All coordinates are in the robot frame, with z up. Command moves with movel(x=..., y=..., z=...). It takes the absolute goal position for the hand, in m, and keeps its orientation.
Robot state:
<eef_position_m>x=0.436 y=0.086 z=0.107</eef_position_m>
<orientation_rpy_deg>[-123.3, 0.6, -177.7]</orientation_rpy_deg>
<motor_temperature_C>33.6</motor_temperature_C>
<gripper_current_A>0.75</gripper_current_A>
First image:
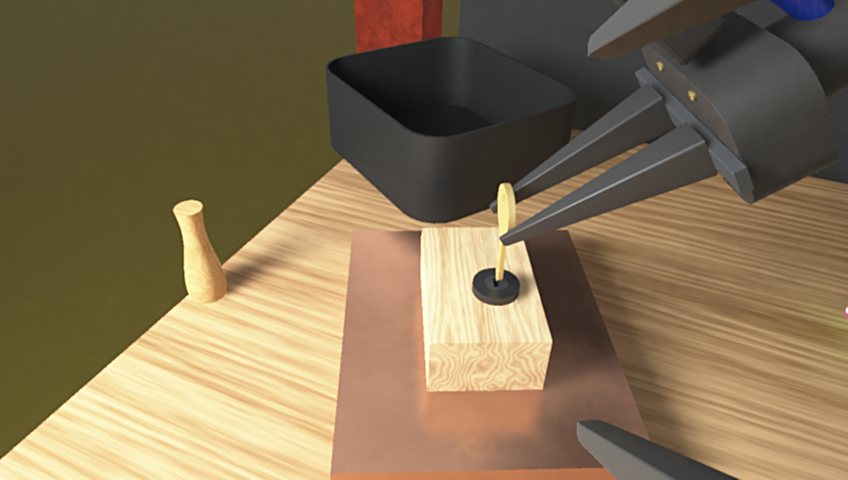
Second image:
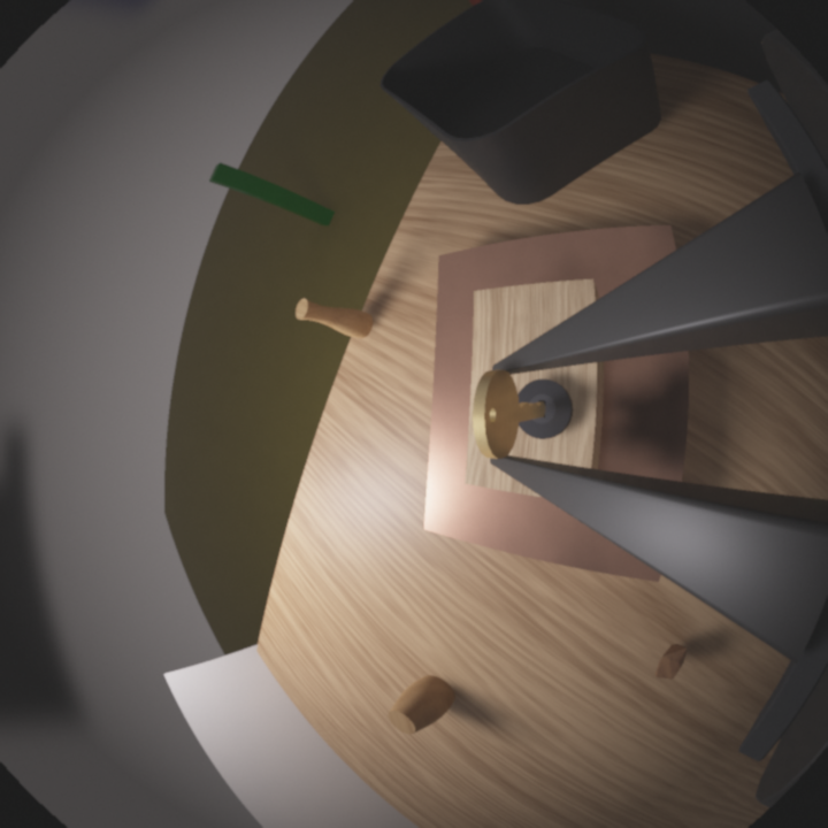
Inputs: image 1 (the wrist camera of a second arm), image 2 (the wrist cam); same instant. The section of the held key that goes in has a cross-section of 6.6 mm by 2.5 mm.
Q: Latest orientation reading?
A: [-123.3, 0.6, -177.7]
